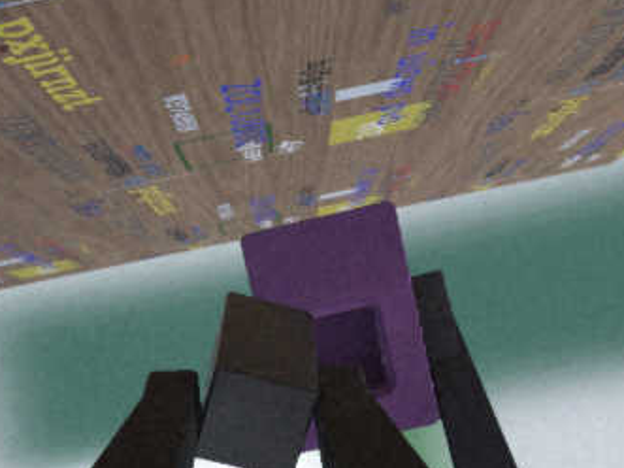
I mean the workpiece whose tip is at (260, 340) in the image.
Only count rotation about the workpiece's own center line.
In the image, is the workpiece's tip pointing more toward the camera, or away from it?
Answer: Away
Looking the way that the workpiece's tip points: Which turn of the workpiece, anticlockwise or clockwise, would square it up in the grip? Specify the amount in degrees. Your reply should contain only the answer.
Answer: 16° anticlockwise
